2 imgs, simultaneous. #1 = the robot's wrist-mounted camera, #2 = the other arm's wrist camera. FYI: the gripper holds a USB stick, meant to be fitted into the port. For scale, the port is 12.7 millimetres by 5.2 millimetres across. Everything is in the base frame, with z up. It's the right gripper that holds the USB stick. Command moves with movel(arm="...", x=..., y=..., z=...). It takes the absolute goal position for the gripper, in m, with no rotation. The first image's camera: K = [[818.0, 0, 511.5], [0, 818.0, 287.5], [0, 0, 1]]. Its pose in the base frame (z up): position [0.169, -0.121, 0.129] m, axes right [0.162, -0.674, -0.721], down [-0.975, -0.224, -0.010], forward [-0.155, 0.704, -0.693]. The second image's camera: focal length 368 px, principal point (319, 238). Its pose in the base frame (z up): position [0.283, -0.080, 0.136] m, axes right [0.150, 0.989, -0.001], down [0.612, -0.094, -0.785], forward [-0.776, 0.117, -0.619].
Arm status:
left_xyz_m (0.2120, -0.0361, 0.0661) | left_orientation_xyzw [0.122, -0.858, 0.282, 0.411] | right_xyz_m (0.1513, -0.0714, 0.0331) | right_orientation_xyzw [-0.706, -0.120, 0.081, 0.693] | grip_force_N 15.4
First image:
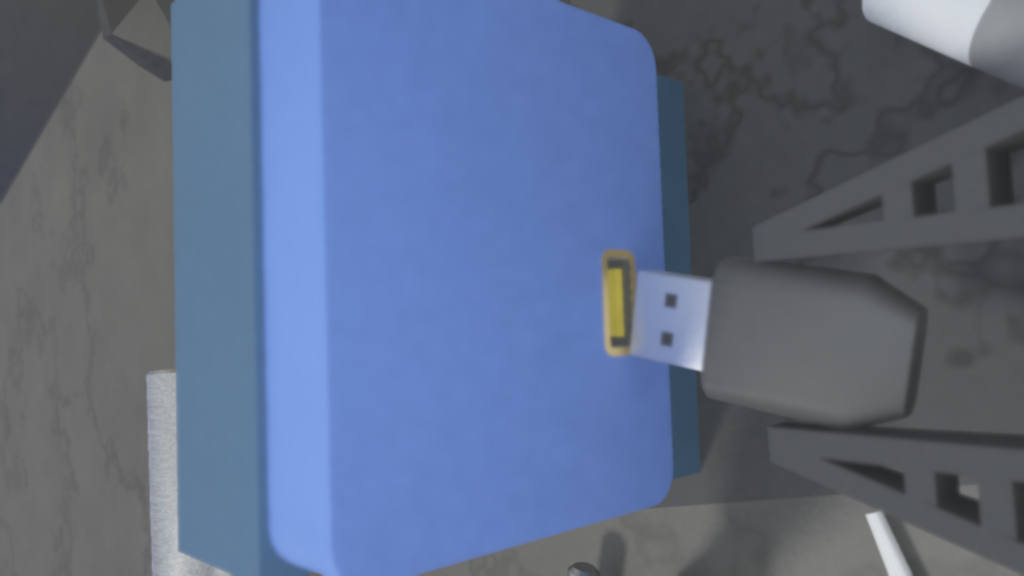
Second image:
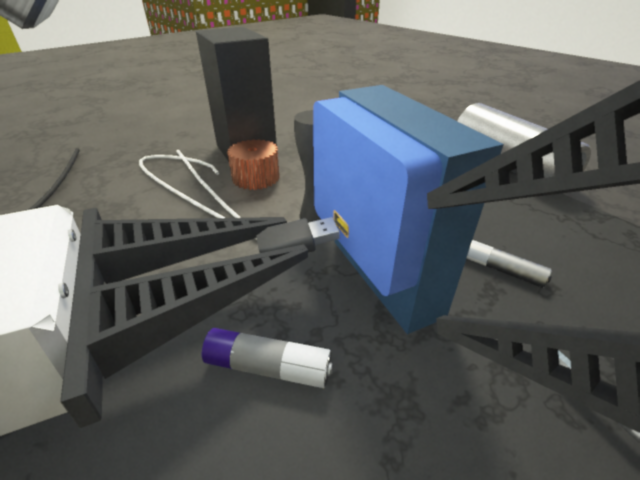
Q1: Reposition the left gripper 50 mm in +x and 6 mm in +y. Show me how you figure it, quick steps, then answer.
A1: Now at (0.2120, -0.0361, 0.0661)
Move by (0.0500, 0.0060, 0.0000)
x: 0.2120 + 0.0500 = 0.2620
y: -0.0361 + 0.0060 = -0.0301
z: 0.0661 + 0.0000 = 0.0661
Final answer: movel(arm="left", x=0.2620, y=-0.0301, z=0.0661)
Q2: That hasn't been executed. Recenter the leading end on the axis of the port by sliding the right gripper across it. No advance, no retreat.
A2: movel(arm="right", x=0.1527, y=-0.0710, z=0.0357)
